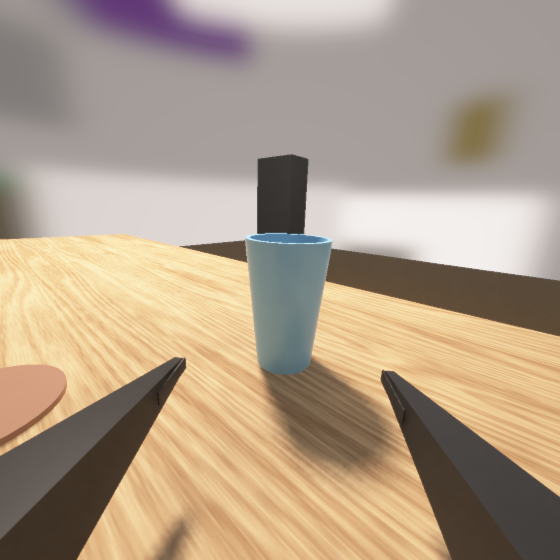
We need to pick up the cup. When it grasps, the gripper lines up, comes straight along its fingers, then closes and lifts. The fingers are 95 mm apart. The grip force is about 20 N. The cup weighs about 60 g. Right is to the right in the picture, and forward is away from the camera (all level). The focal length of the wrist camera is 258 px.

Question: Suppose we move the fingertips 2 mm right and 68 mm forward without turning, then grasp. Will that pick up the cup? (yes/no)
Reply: no

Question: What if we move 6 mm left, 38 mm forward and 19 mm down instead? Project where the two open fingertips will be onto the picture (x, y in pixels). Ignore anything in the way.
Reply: [199, 353] and [344, 363]

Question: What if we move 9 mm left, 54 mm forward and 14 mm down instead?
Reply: [201, 335] and [336, 343]

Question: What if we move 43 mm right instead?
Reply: [272, 364] and [469, 377]
